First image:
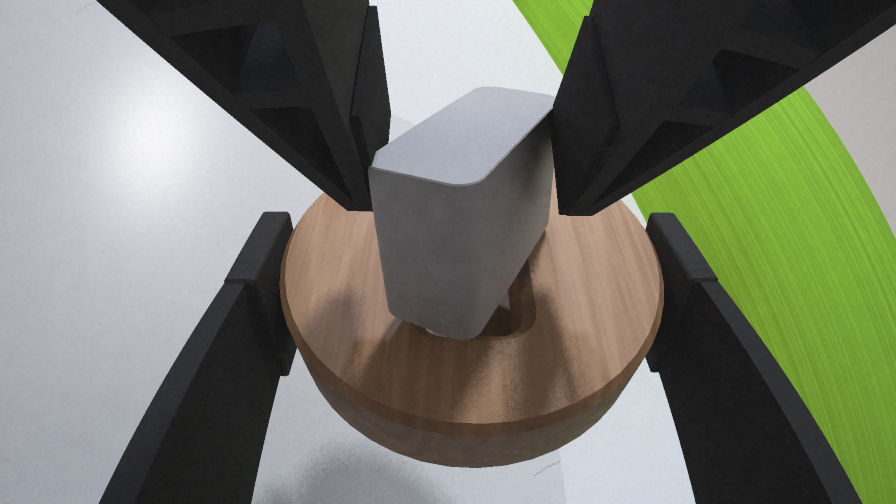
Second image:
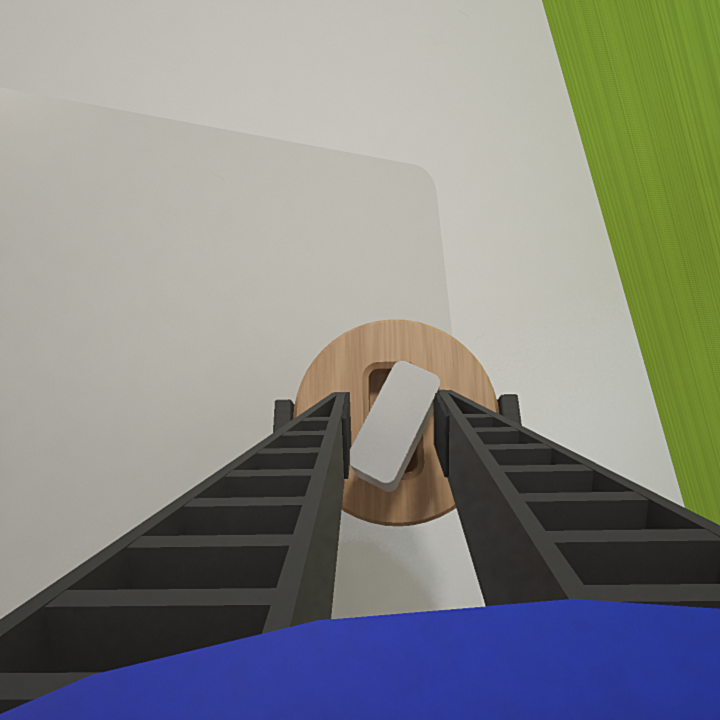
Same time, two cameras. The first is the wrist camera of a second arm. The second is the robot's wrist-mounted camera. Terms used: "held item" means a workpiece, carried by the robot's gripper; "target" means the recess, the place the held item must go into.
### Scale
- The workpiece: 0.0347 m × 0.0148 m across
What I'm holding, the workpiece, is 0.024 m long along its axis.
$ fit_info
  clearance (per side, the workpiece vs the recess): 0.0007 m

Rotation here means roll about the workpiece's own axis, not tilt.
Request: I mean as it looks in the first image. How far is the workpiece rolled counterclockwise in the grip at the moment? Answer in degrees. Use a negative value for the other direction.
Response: -28
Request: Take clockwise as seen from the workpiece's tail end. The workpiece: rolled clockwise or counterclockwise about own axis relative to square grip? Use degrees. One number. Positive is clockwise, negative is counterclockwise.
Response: 28
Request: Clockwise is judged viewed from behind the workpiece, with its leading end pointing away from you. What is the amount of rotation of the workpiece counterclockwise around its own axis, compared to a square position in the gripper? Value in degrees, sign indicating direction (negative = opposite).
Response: -28
